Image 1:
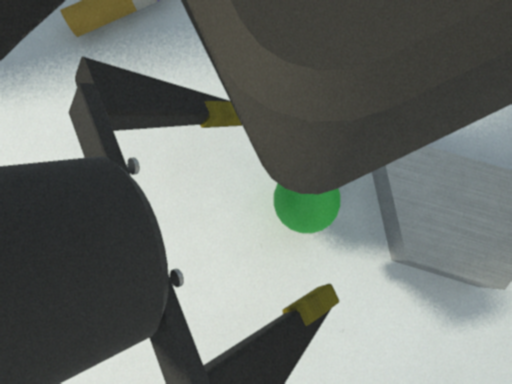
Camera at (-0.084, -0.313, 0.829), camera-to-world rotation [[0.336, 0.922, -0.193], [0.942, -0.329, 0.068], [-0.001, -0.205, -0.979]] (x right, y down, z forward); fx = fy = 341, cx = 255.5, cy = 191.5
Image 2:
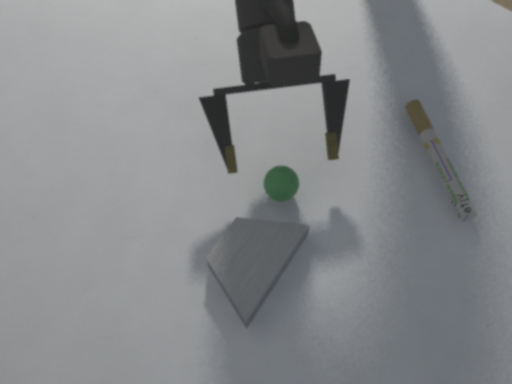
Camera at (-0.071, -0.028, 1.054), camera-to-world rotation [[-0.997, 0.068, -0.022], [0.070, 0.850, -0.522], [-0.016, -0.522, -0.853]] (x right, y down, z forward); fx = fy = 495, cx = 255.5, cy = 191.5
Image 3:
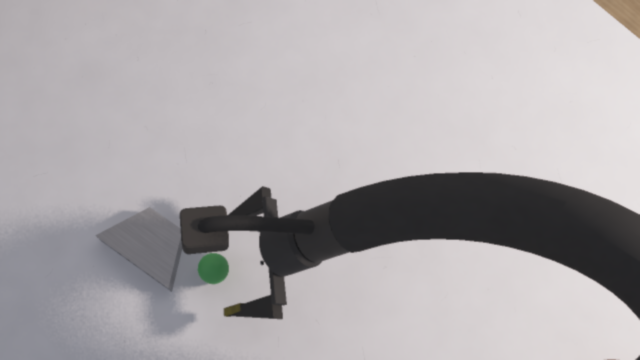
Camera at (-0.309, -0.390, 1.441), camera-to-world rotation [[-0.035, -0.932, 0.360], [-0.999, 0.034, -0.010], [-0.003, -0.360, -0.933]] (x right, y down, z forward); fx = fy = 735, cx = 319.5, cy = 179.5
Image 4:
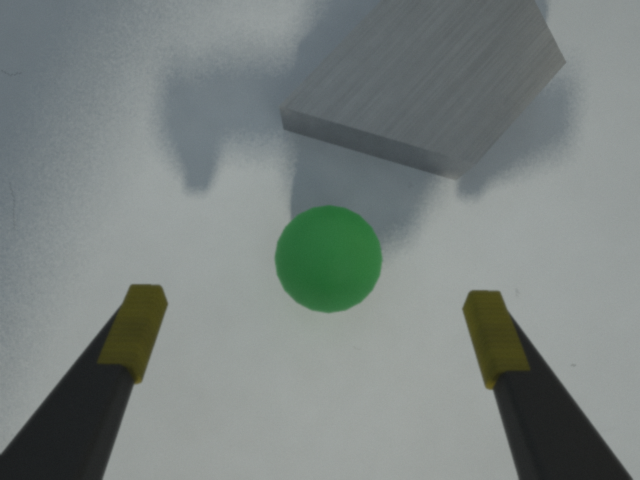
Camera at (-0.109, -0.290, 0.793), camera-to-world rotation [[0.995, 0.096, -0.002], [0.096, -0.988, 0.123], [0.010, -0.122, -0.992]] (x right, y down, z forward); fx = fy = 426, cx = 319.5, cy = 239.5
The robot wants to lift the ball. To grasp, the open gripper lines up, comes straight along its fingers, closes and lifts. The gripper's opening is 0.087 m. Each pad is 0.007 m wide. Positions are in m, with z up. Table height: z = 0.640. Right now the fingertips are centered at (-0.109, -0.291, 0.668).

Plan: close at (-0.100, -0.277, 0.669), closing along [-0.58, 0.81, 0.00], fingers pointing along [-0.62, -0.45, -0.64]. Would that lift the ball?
No
